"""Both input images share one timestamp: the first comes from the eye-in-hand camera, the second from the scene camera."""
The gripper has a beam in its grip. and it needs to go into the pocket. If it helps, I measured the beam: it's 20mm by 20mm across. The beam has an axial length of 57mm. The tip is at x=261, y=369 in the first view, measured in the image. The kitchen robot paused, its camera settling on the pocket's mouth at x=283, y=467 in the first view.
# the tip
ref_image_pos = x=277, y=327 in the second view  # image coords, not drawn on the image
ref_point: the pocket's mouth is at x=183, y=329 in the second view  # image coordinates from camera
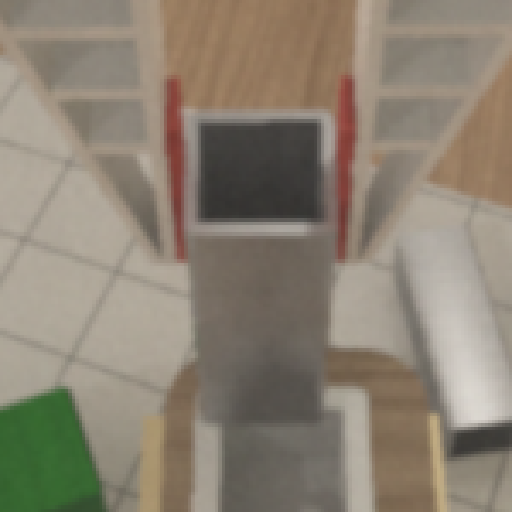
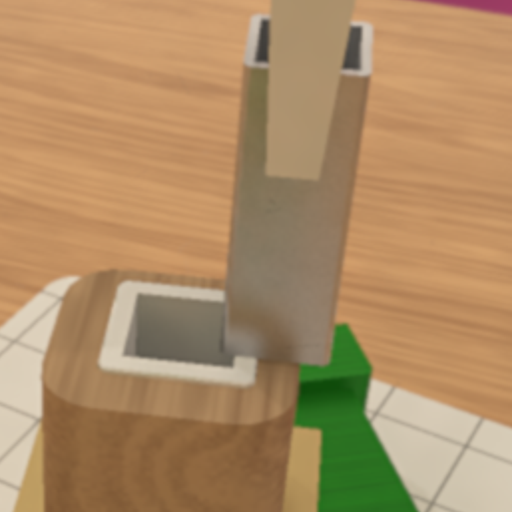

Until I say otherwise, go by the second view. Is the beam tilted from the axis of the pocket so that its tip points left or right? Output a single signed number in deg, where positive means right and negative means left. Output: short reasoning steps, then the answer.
Tip at x=277, y=327
30 mm back along its center line: x=292, y=189
If it were straight, that would be at x=292, y=189
The difference has a component of 0.0 px left
At about 5.79 px/mm, that's 0.0 / 5.79 = 0.0 mm
Its upper end leans asin(0.0 / 30) = 0° that way
So: 0
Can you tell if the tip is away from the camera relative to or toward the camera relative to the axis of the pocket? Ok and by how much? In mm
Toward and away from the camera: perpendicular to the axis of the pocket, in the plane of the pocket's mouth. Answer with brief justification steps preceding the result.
The second view: tip at x=277, y=327, pocket at x=183, y=329
The first view: tip at x=261, y=369, pocket at x=283, y=467
Let g be the gap along the axis, d the offset away from the second view's camera, and s the offset to the right in the second view
s ≈ 17.3 mm
In the second view it looks 1.3 mm out along the axis: 0.8 g + 0.6 d - 0.03 s = 1.3
In the first view it looks -4.0 mm across the axis (right is positive): -1.0 d - 0.07 s = -4.0
Solving: g = 0.2 mm, d = 2.8 mm
So: 2.8 mm away
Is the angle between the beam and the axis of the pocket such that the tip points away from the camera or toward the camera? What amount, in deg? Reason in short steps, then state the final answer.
If it were straight, the beam would be seen about 54° from end-on
It's seen about 54° from end-on
Its upper end leans 54 - 54 = 0°
So: 0°
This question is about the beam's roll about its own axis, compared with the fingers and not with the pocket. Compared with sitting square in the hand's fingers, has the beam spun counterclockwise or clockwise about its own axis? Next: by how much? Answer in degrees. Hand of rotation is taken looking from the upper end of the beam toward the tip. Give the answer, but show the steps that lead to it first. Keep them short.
Across its tip, its midline runs from x=223, y=322 to x=330, y=333
Square in the fingers, that would run from x=223, y=322 to x=330, y=333
So it's rolled about 0°
So: 0°
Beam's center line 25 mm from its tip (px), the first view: x=261, y=293
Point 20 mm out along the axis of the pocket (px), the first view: x=284, y=412
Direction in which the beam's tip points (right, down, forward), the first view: [0.01, 0.59, 0.81]
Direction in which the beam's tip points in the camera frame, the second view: [-0.01, 0.79, 0.61]
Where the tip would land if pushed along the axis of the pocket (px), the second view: x=277, y=328
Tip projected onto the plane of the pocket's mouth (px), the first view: x=261, y=370
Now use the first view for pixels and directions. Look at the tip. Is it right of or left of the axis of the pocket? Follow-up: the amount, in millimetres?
3.6 mm left
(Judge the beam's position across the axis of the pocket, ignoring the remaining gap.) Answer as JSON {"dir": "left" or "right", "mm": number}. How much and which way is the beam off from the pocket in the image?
{"dir": "left", "mm": 3.6}
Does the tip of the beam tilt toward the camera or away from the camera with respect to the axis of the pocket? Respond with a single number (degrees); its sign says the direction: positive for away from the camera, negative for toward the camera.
0
